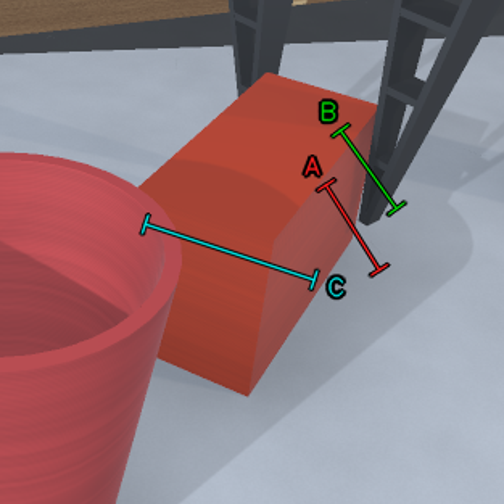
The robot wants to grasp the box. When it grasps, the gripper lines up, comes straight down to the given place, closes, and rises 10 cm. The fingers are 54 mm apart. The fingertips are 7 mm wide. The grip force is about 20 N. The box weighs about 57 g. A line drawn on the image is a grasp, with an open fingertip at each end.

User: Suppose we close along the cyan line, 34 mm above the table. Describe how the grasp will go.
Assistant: It's held firmly, and lifts cleanly.
